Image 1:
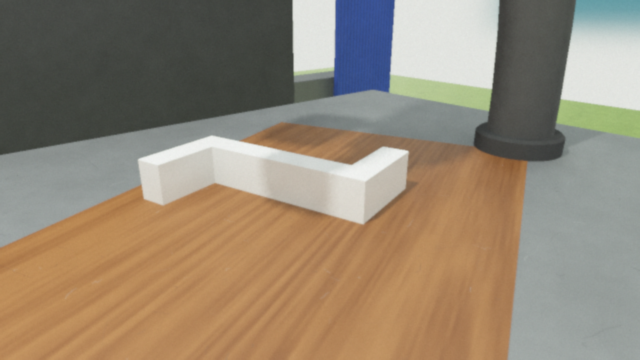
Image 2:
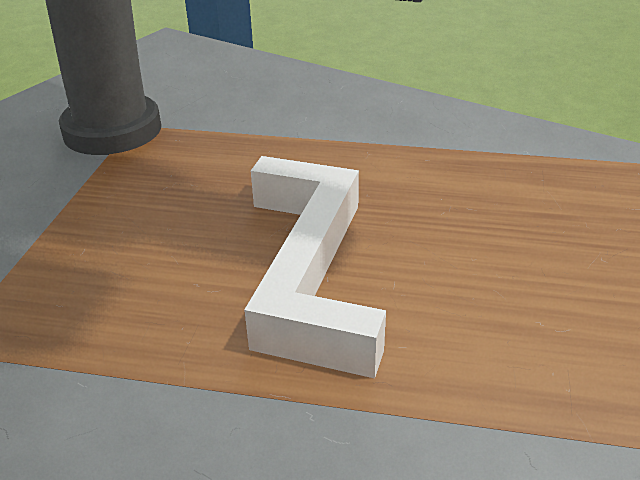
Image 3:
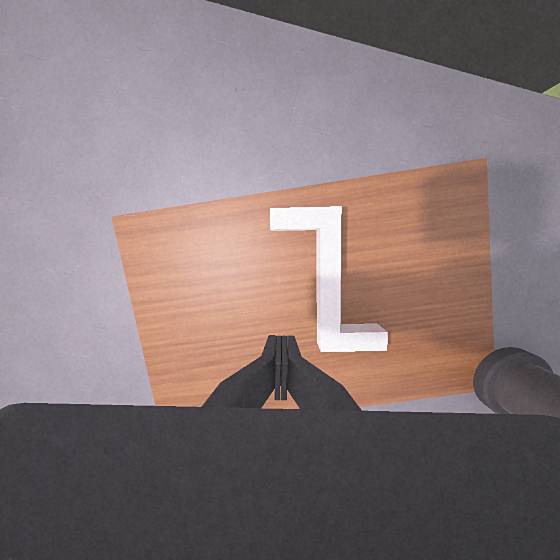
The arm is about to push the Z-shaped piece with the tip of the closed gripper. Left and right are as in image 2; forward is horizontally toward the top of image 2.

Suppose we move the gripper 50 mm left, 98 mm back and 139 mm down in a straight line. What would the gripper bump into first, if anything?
Nothing
